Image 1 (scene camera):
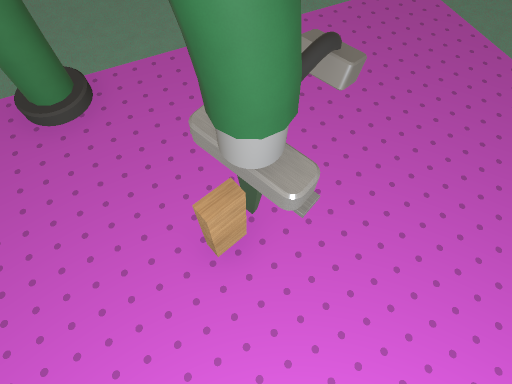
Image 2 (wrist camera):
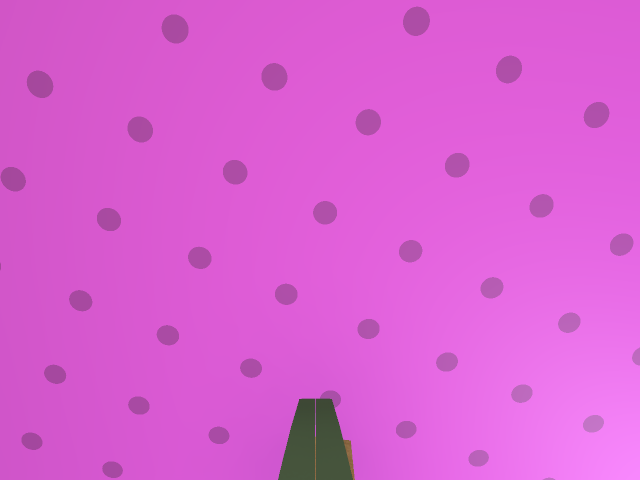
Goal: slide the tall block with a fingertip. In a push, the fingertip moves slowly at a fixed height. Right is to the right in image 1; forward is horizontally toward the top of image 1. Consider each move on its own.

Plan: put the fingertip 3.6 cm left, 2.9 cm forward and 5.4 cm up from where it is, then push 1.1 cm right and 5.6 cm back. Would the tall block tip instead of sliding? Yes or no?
Yes

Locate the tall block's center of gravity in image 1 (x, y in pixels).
(223, 221)

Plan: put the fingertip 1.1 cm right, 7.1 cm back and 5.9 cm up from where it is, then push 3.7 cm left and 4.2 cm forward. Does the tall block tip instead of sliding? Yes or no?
Yes
